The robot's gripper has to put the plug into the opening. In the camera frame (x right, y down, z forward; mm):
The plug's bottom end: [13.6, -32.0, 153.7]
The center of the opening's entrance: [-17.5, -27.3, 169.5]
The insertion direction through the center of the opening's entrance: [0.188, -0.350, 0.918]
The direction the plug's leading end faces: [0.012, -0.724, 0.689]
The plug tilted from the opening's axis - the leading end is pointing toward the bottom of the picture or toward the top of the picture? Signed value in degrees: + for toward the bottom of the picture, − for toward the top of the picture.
-26

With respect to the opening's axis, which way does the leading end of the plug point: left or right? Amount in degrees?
Left, 9°

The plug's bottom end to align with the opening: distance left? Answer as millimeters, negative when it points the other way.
+33.0

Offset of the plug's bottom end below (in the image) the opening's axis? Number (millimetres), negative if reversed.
-10.1
